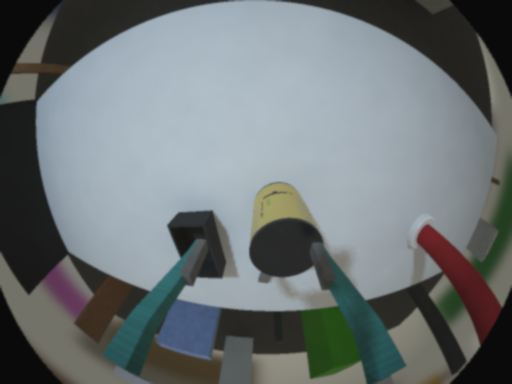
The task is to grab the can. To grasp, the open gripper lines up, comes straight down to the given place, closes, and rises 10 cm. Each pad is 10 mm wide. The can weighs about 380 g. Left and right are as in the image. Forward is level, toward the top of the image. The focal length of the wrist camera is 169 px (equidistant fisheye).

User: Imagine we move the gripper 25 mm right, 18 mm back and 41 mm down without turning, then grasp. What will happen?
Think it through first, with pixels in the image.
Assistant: Open fingertips: (241, 236) and (320, 236)
Their height above the table: 82 mm
Way in: clear.
The fingers overlap it by 28 mm from their tips.
Width at the pads: 73 mm
Once gripped, the pads press on it head-on.
Weight: about 380 g
Center of mass: (281, 223), 2 mm horizontally from the middle of where it's gripped
The pads can hold that.
Answer: It's held firmly, and lifts cleanly.

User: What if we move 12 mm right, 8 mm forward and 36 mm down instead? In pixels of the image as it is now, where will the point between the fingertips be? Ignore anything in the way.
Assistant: (271, 219)

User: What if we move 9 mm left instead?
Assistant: (248, 247)

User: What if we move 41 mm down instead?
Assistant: (259, 223)

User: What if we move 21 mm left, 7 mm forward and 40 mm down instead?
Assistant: (239, 217)
